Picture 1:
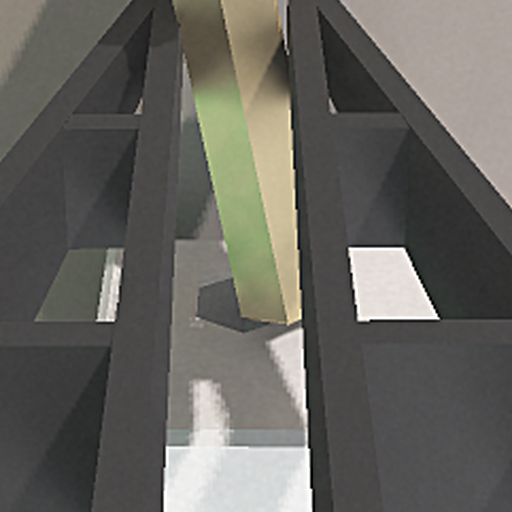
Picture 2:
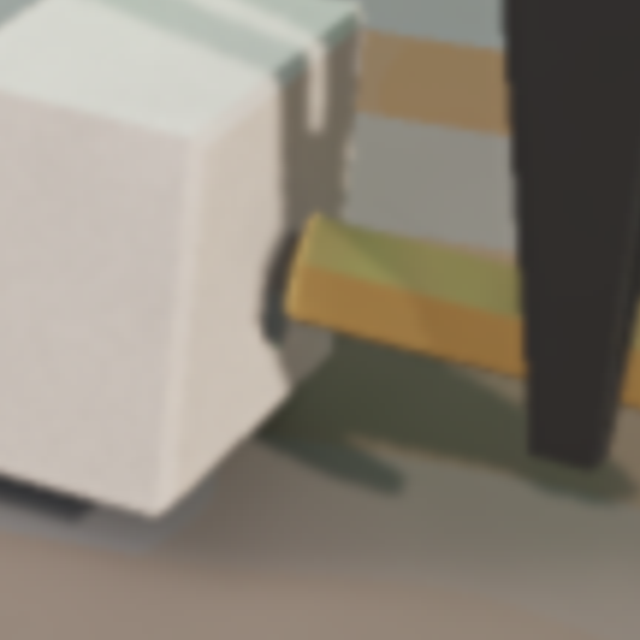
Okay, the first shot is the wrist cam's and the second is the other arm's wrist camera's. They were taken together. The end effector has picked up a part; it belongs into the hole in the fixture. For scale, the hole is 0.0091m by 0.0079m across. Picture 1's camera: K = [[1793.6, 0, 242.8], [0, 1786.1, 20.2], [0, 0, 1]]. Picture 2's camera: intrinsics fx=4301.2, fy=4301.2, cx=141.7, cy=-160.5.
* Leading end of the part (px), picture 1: (288, 301)
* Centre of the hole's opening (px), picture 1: (243, 299)
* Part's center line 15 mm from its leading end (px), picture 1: (254, 138)
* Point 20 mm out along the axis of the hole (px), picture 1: (243, 90)
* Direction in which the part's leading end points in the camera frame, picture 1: [0.19, 0.93, 0.33]
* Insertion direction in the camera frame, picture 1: [0.00, 0.91, 0.42]
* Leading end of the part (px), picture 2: (299, 267)
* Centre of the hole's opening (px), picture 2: (285, 289)
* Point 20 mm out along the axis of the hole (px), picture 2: (539, 355)
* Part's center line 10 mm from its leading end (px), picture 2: (432, 301)
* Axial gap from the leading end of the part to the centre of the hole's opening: 2.3 mm
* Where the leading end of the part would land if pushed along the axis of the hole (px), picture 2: (270, 259)
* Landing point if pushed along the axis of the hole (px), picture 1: (287, 325)

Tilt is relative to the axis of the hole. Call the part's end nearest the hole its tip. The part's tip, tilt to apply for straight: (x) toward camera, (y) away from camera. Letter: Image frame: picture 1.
y

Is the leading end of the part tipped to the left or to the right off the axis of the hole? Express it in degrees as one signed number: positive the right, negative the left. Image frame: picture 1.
11

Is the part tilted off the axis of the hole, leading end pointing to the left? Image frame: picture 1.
No

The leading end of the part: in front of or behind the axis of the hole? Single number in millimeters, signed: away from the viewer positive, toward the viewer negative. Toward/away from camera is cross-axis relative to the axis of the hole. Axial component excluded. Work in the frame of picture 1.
-3.8

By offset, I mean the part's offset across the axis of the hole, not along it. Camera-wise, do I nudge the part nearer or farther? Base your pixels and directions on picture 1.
farther

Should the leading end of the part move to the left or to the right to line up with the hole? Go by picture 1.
Left

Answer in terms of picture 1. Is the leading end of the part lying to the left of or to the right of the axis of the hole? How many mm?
3.7 mm right
